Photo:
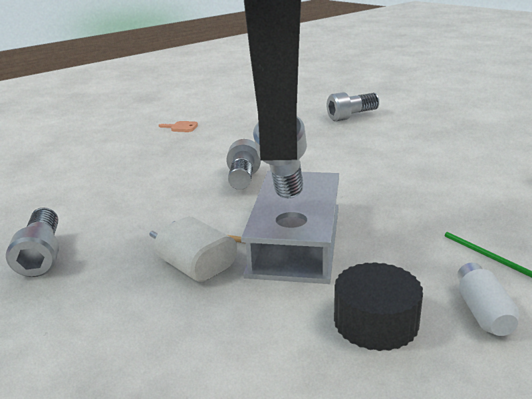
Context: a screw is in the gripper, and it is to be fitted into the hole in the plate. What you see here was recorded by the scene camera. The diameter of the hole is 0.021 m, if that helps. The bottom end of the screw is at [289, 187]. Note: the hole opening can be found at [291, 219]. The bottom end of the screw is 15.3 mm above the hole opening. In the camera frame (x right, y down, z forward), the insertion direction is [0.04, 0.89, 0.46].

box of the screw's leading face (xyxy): [275, 177, 302, 198]
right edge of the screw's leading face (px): [302, 186]
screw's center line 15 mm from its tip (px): [286, 173]
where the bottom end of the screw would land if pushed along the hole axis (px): [289, 207]
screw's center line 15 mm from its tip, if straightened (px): [288, 167]
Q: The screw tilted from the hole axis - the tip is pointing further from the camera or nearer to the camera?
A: further
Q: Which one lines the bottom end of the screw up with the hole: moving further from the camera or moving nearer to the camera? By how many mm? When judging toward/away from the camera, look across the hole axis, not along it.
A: 16.7 mm nearer
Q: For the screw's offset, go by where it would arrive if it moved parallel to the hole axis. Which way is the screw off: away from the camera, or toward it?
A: away
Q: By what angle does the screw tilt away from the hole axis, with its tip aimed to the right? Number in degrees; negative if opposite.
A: 6
